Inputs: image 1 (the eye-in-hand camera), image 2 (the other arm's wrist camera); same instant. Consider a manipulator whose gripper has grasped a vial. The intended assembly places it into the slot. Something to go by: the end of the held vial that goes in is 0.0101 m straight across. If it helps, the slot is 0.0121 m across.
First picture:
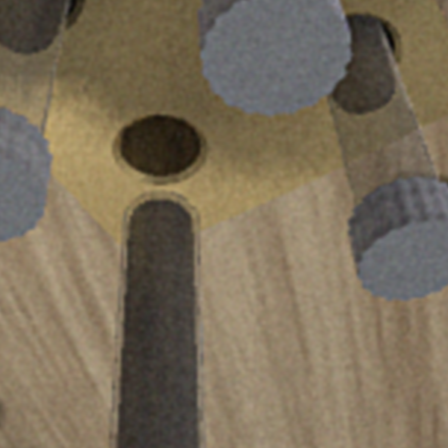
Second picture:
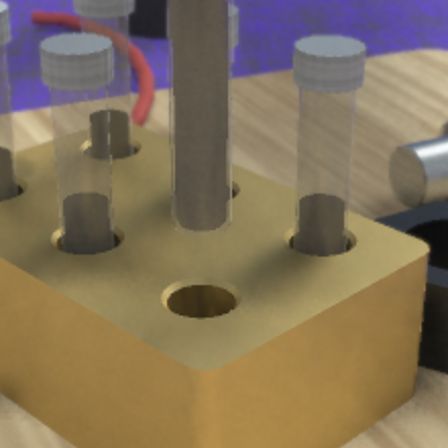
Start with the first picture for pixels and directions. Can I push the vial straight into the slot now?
Yes. It's lined up and straight, so push it straight in.
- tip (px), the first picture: (161, 214)
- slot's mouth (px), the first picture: (160, 151)
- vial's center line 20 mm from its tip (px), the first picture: (159, 332)
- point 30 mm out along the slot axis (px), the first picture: (158, 310)
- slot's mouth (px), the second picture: (201, 297)
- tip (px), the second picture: (201, 225)
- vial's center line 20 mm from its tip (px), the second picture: (200, 113)
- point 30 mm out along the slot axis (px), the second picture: (200, 136)
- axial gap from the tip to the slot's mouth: 13.7 mm
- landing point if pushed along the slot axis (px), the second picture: (202, 295)
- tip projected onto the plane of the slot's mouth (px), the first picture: (161, 148)
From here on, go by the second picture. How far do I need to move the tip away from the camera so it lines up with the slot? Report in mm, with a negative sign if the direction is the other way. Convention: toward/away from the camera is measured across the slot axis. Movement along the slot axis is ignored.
-0.5
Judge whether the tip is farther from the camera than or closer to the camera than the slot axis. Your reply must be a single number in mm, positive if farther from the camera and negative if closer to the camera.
0.5
